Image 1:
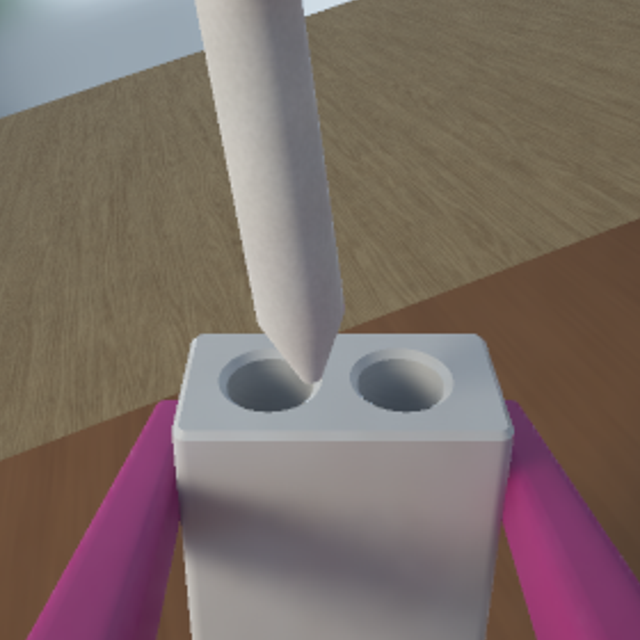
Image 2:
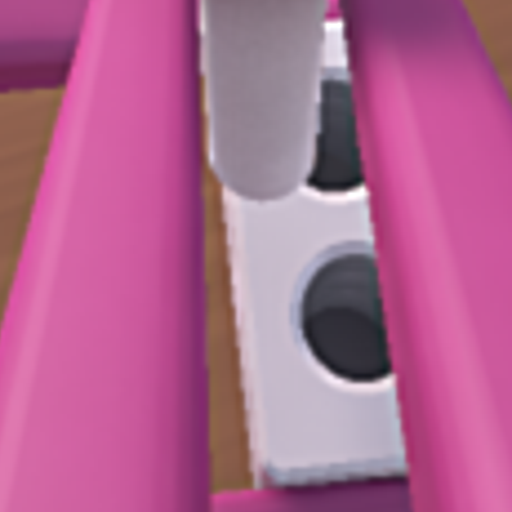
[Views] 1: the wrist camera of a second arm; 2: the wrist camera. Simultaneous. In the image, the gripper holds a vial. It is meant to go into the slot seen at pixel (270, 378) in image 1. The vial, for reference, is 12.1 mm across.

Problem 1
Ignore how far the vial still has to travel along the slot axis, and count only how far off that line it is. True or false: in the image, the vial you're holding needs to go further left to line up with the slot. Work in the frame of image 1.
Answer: True
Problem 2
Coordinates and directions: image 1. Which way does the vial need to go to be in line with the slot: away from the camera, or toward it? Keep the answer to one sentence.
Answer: It needs to go away from the camera.
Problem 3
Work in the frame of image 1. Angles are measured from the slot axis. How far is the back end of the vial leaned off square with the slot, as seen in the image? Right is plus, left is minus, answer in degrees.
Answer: -8°
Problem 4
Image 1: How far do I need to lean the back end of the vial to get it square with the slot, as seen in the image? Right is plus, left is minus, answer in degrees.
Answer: 8°
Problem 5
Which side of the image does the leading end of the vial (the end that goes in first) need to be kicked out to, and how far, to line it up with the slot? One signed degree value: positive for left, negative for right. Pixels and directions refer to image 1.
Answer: 8°
